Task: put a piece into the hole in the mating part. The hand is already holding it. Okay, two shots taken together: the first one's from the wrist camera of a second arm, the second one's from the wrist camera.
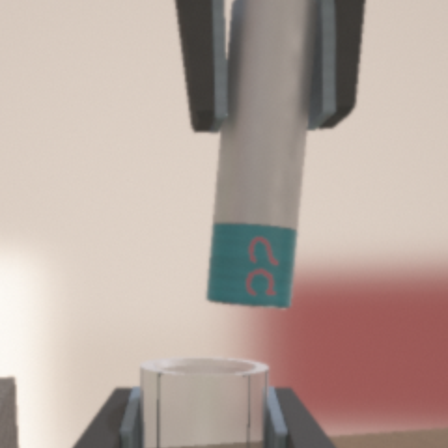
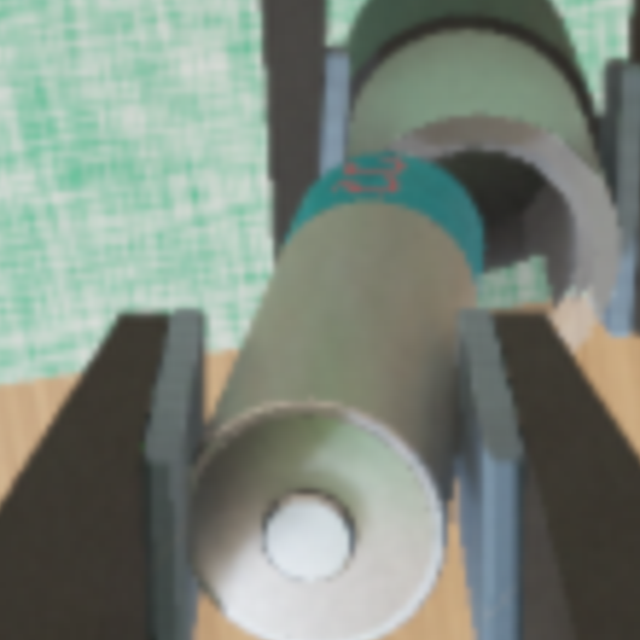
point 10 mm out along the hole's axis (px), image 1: (204, 308)
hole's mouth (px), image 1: (203, 365)
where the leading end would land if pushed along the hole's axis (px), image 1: (246, 369)
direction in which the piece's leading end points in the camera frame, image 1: [-0.08, 1.00, 0.05]
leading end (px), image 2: (388, 242)
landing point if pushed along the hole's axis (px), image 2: (389, 202)
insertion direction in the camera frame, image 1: [-0.01, 1.00, 0.06]
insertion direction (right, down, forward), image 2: [0.09, -0.22, 0.97]
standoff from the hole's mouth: 11 mm
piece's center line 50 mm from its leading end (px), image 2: (310, 530)
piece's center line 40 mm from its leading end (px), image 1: (269, 66)

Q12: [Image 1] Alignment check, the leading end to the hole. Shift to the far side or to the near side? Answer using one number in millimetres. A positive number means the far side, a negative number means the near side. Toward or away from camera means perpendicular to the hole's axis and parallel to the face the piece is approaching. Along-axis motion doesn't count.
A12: +3

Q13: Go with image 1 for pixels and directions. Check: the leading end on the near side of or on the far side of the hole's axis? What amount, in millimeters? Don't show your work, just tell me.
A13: near side, 3 mm
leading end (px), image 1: (247, 305)
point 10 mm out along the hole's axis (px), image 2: (482, 290)
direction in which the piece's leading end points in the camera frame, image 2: [0.16, -0.23, 0.96]

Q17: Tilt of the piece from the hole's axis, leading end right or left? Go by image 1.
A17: left

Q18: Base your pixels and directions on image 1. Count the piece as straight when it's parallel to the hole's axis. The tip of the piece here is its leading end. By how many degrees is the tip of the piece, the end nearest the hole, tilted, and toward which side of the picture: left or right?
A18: 4° to the left
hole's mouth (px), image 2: (477, 251)
